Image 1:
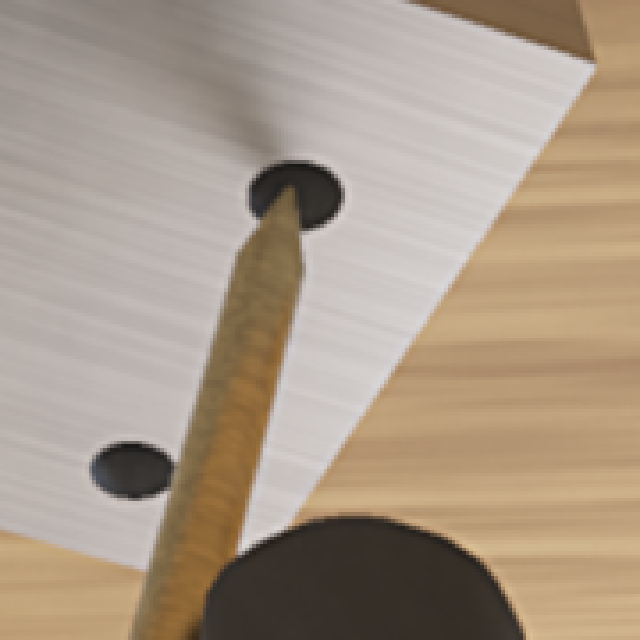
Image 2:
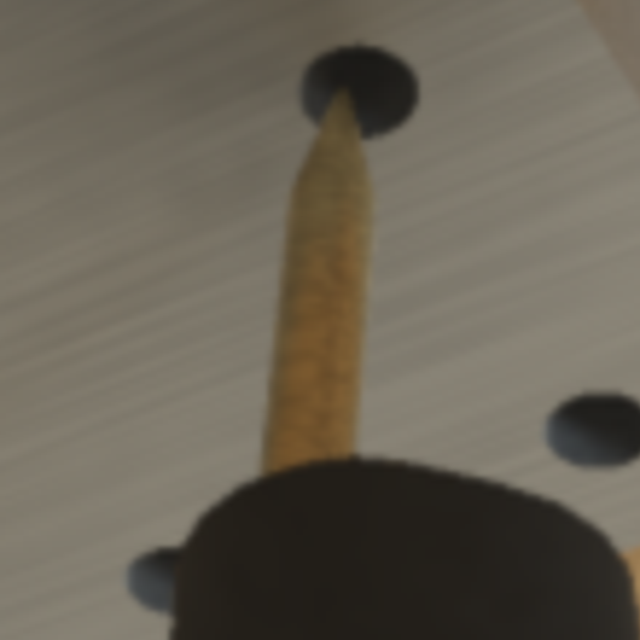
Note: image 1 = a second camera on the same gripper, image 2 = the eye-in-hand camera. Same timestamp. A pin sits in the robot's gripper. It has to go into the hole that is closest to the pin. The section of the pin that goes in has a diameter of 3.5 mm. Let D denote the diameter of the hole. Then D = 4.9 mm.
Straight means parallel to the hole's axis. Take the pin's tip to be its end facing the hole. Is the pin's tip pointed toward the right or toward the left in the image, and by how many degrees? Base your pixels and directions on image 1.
Toward the right, 14°
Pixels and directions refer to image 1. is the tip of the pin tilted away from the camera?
no
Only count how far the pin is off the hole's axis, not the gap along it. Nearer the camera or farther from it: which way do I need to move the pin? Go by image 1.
Farther from it.
